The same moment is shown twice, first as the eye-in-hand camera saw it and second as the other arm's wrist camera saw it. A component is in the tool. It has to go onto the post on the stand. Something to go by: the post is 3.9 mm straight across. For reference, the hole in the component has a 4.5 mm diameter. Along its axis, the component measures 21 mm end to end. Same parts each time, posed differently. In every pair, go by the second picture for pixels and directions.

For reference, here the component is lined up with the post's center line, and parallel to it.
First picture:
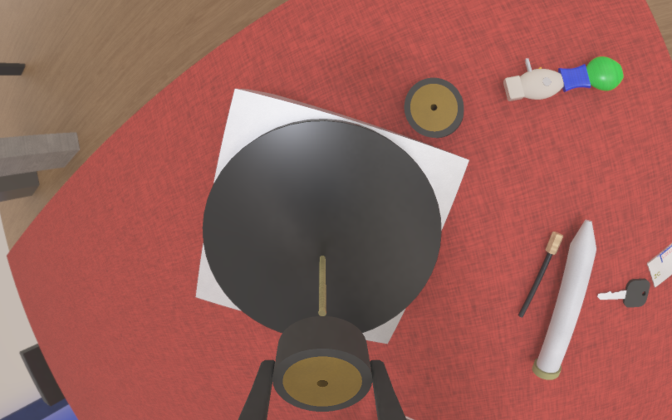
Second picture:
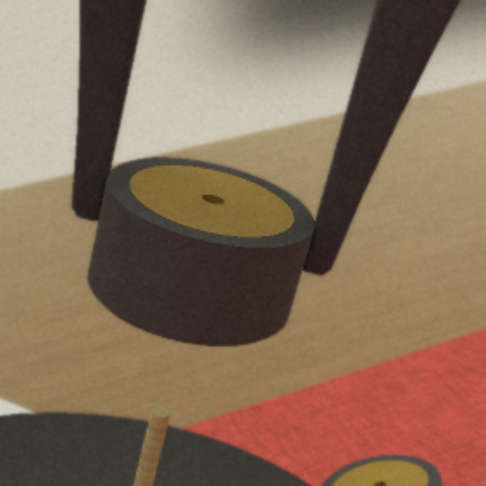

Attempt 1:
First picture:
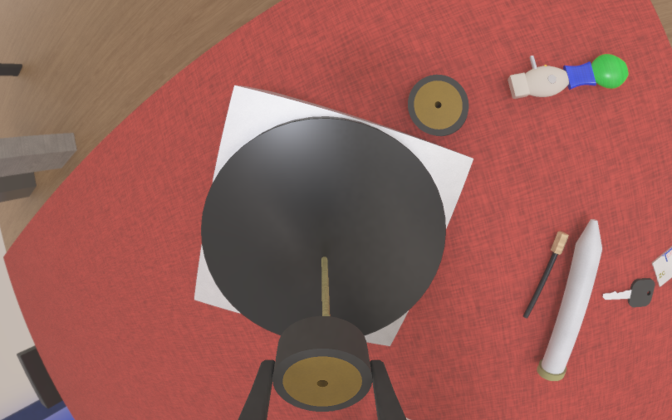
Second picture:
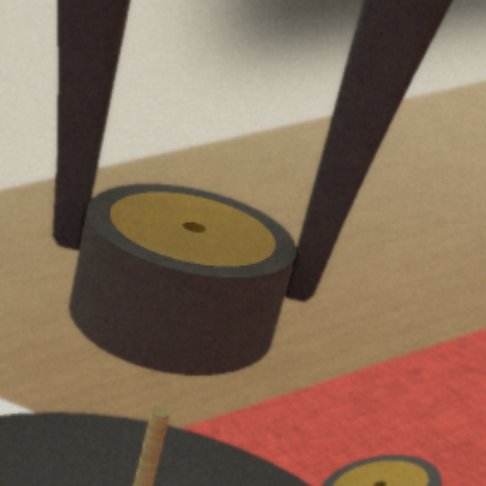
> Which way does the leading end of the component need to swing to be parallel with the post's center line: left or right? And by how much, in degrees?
0°

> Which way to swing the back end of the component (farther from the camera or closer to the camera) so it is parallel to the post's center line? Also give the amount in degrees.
0°

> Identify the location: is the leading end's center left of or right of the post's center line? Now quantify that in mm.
2 mm left
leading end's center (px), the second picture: (172, 322)
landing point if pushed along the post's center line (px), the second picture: (149, 414)
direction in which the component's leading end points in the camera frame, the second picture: [-0.27, 0.90, 0.35]

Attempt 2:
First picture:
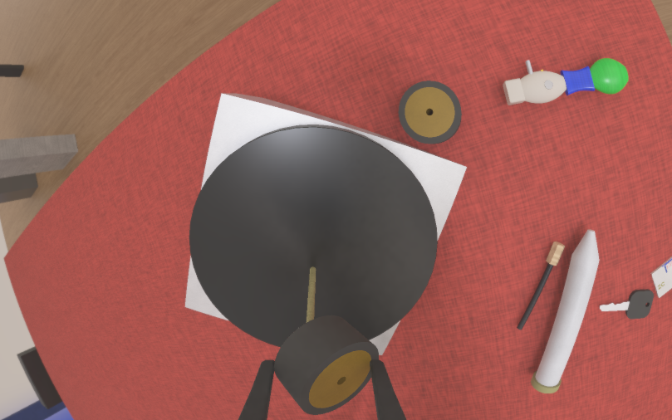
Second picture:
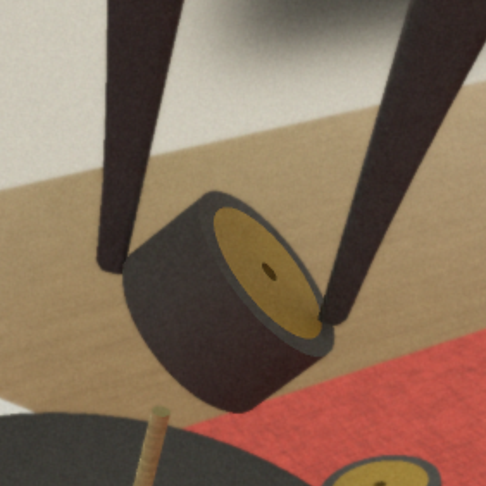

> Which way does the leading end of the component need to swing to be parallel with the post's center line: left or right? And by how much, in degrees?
34° right

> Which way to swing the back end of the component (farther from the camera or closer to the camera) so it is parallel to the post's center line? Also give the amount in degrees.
3° farther

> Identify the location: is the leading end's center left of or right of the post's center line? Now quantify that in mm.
2 mm right
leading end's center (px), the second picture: (192, 331)
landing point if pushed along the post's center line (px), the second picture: (173, 406)
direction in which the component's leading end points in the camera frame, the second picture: [-0.77, 0.58, 0.25]

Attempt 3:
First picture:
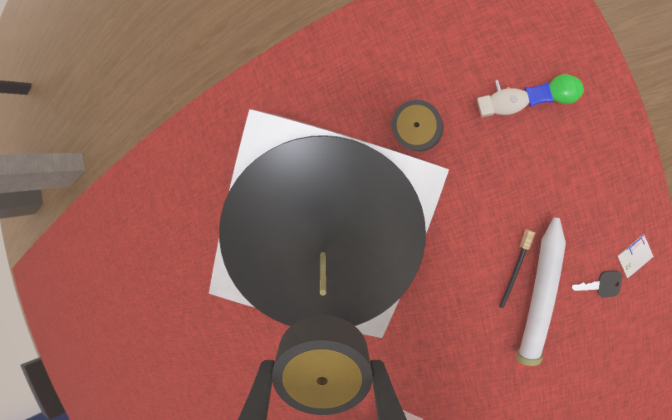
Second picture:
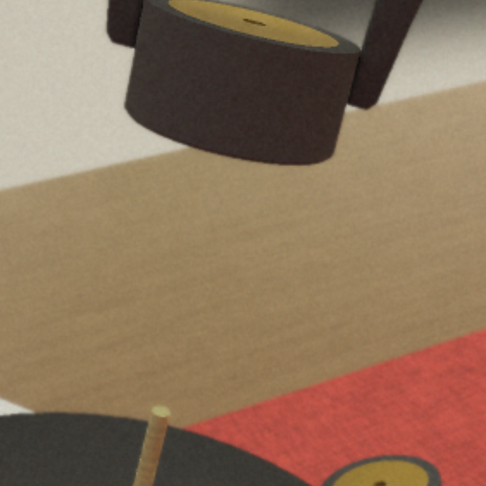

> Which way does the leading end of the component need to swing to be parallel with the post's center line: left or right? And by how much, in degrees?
1° left

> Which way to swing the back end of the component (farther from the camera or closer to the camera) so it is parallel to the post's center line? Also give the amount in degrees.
5° closer

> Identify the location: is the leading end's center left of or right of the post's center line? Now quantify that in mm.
0 mm
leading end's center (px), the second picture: (230, 131)
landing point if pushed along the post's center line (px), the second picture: (162, 405)
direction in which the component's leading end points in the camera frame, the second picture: [-0.25, 0.93, 0.28]
